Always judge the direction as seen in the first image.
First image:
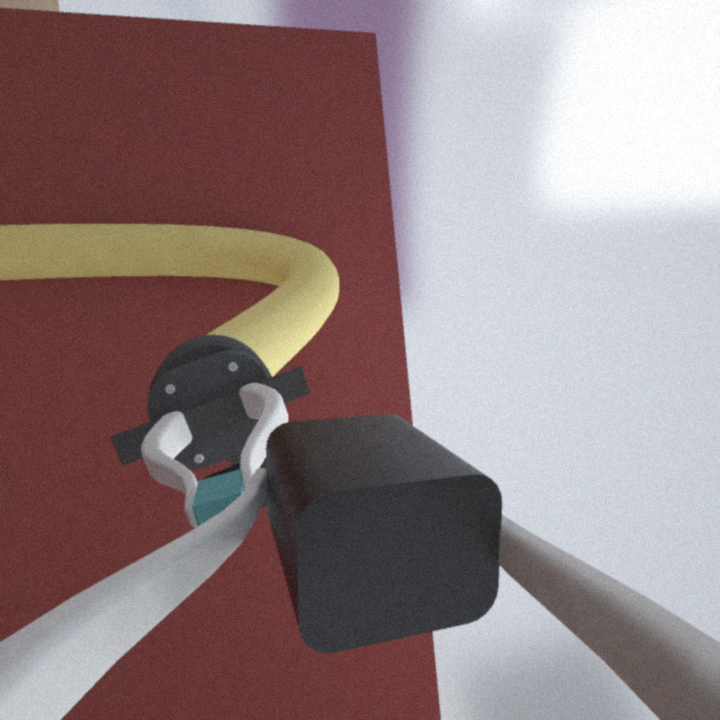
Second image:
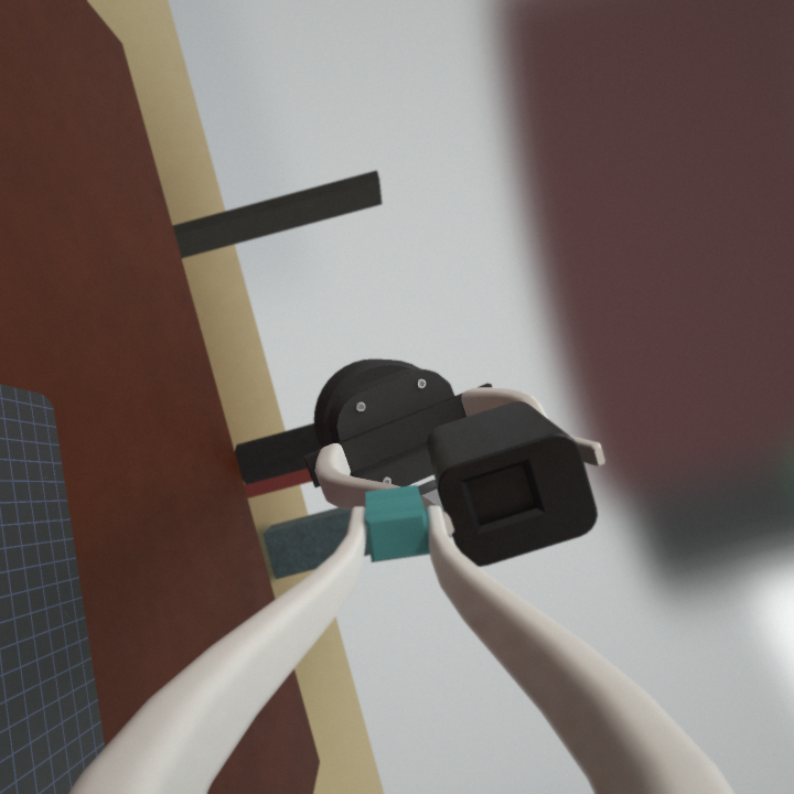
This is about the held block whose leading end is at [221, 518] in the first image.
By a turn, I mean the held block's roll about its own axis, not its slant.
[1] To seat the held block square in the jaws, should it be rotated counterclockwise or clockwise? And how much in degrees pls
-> 7° counterclockwise
